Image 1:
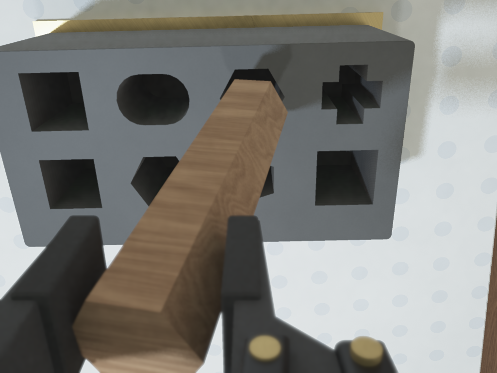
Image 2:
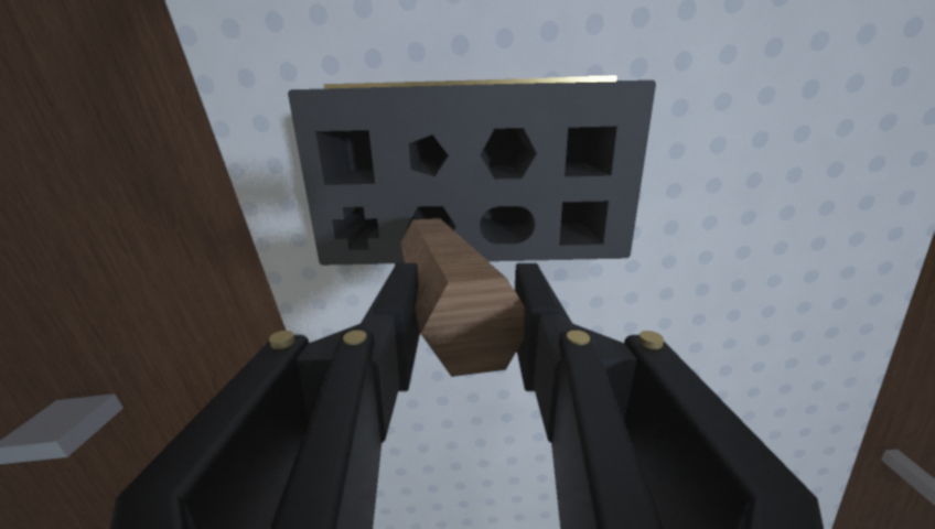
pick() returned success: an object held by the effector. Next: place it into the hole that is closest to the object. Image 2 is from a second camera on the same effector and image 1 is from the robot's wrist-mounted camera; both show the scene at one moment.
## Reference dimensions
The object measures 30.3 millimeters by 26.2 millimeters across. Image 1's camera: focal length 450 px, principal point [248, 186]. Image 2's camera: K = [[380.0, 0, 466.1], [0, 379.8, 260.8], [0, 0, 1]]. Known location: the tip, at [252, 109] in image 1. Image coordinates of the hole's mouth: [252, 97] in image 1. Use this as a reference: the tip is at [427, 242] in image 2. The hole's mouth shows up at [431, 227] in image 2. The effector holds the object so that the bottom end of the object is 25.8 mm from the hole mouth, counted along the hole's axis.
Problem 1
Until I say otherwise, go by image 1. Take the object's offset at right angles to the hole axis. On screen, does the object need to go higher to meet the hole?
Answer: No
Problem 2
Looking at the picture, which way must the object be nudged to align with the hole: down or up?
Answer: Down
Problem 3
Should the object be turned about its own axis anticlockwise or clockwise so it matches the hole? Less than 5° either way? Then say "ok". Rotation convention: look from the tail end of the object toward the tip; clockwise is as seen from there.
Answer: ok
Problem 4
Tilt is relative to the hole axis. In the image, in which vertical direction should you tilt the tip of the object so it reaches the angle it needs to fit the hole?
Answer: Down
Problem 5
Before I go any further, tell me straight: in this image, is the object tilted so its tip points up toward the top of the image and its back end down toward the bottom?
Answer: Yes
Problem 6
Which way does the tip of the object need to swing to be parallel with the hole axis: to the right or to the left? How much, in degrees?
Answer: 11.8° left
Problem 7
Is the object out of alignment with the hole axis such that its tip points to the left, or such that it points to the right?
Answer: Right
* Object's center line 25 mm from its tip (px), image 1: [240, 135]
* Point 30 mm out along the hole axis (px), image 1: [252, 114]
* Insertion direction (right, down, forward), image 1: [0.00, -0.42, 0.91]
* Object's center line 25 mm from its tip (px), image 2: [432, 251]
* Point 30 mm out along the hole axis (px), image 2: [426, 243]
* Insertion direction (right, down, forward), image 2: [0.00, -0.38, 0.93]
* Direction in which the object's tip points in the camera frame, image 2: [-0.21, -0.23, 0.95]
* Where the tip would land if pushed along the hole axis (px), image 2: [431, 228]
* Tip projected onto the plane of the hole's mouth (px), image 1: [252, 95]
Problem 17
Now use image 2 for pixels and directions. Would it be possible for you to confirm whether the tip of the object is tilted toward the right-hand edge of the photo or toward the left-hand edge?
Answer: It is tilted toward the left-hand edge.
